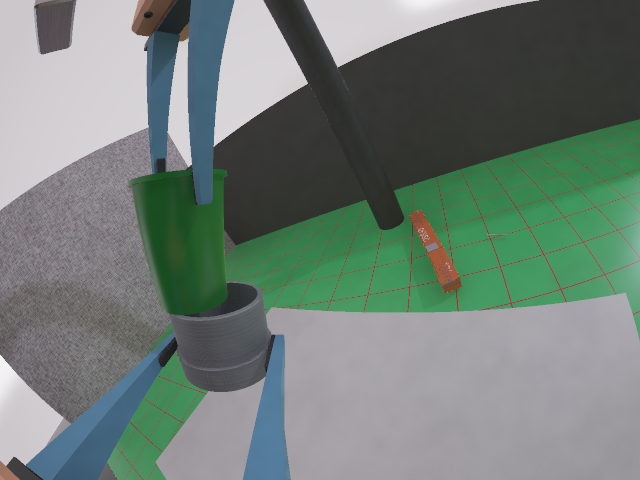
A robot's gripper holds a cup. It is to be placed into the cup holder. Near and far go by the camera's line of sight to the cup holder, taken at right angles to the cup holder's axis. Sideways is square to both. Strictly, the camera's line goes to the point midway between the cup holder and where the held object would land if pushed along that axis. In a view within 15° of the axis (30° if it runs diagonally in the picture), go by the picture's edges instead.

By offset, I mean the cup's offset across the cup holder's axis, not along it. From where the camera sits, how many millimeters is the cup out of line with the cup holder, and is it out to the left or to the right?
9.4 mm, to the left
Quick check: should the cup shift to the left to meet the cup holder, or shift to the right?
It should shift to the right.
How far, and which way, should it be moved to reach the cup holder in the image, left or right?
9.4 mm right
